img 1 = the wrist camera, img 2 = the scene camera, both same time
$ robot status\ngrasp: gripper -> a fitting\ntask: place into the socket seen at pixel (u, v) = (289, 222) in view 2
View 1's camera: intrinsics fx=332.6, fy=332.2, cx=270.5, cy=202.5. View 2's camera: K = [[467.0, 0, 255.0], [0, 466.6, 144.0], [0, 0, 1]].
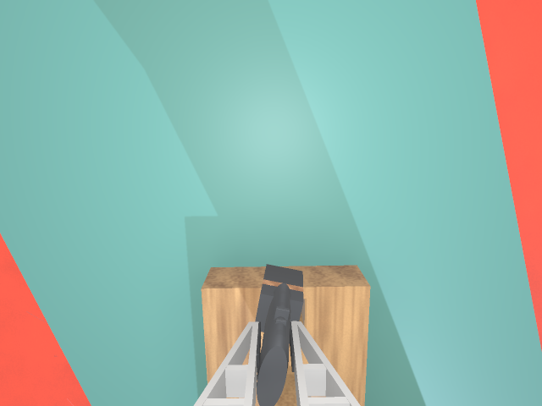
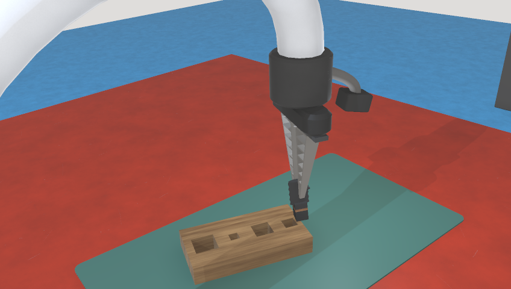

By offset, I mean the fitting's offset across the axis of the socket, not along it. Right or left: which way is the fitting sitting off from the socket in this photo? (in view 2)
right
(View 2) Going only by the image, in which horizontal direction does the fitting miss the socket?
Rightward
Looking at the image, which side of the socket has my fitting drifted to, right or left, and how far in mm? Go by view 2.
Right, 15.9 mm
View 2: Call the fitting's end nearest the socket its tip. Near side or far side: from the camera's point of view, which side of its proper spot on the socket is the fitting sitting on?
Far side
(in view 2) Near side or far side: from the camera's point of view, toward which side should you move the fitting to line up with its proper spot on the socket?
Near side
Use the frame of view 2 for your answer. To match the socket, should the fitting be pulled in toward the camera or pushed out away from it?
Pulled in
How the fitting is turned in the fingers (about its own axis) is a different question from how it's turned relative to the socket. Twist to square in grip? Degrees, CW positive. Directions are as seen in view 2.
-11°
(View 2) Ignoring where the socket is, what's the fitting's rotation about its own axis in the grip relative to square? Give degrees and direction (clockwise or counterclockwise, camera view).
11° clockwise
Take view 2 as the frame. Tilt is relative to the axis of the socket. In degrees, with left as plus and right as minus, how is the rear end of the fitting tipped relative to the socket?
+5°
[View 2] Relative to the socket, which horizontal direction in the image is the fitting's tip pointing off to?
Right
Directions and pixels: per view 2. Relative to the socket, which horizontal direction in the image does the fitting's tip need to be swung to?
Left
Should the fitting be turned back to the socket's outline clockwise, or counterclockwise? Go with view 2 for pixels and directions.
counterclockwise
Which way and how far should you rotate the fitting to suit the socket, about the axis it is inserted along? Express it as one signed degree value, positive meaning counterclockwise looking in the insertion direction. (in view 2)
+11°
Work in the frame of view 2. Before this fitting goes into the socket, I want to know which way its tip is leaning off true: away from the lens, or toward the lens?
Toward the lens
